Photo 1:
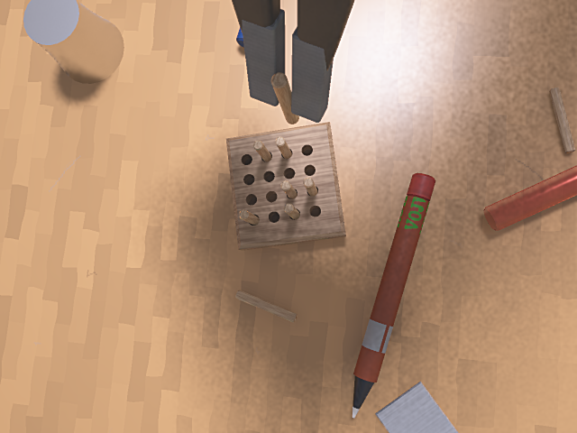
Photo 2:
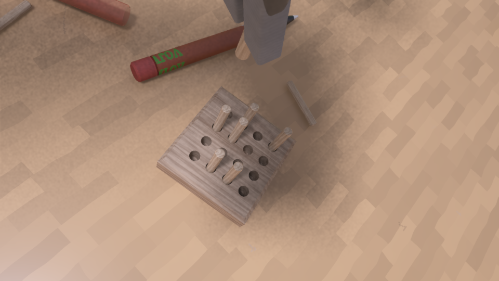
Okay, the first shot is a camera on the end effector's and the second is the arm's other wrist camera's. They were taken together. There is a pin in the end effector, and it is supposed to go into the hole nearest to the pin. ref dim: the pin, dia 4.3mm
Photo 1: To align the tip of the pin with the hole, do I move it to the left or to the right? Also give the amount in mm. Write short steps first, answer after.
Tip at [292, 118], hole at [309, 170]
Gap along the axis ≈ 73.4 mm
Pushed straight in, it lands at [311, 166]
Its miss has a component of 2.1 px to the right
Scale that way ≈ 2.14 px/mm
Offset = 2.1 / 2.14 = 1.0 mm
Answer: left, 1.0 mm
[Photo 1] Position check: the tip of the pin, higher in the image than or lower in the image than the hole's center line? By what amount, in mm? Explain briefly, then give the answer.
Tip at [292, 118], hole at [309, 170]
Gap along the axis ≈ 73.4 mm
Pushed straight in, it lands at [311, 166]
Its miss has a component of 3.4 px toward the top of the picture
Scale that way ≈ 2.11 px/mm
Offset = 3.4 / 2.11 = 1.6 mm
Answer: higher, 1.6 mm
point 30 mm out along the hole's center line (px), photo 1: [303, 155]
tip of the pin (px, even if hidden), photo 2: [241, 54]
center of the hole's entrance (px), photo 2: [206, 141]
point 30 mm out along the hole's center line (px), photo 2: [218, 115]
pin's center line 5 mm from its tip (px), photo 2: [246, 44]
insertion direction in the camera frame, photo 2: [-0.28, 0.36, 0.89]
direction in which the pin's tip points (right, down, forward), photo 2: [-0.27, 0.35, 0.90]
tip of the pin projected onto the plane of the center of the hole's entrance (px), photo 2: [202, 141]
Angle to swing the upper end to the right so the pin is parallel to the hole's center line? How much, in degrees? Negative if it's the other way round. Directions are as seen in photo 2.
1
